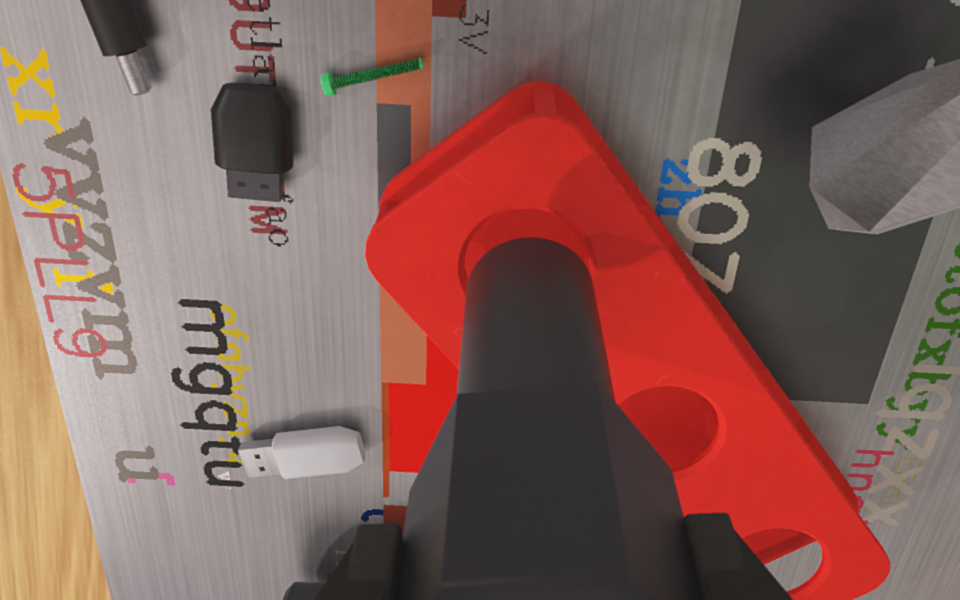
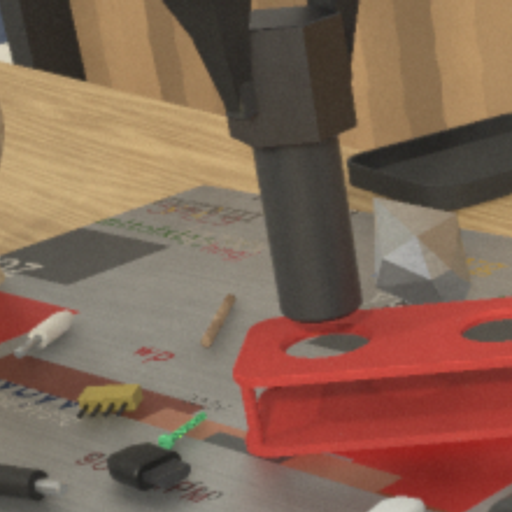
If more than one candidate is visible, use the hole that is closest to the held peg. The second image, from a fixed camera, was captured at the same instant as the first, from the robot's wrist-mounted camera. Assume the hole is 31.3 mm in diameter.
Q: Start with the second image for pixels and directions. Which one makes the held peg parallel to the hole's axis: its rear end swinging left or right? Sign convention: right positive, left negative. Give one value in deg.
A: 0
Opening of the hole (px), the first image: [527, 269]
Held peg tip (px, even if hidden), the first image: [529, 291]
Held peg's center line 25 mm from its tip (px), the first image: [532, 348]
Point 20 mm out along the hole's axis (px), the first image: [528, 310]
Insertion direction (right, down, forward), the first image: [0.03, -0.50, 0.87]
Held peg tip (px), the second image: [322, 310]
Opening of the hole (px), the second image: [326, 340]
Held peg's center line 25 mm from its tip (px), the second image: [311, 244]
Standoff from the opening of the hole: 11.2 mm
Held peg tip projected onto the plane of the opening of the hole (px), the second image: [327, 339]
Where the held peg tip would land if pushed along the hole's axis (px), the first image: [528, 269]
